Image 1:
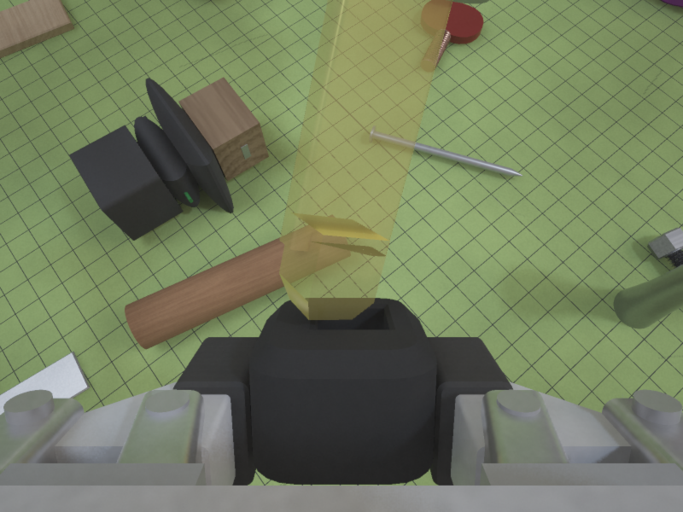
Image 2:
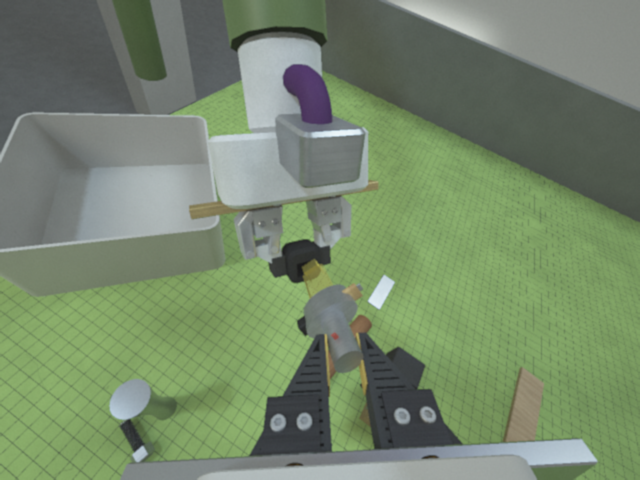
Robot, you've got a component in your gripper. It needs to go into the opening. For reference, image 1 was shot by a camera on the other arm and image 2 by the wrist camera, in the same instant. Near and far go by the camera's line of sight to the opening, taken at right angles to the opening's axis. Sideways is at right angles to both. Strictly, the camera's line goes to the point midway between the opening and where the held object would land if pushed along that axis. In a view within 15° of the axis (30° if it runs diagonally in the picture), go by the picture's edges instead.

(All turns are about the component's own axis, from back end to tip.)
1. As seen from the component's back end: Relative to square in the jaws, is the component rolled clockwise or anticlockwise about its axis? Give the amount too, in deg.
31° anticlockwise

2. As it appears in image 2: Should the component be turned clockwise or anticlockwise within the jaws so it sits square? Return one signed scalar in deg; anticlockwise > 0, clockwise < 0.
-31

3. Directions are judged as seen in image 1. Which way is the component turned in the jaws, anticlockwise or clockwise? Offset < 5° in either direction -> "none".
anticlockwise
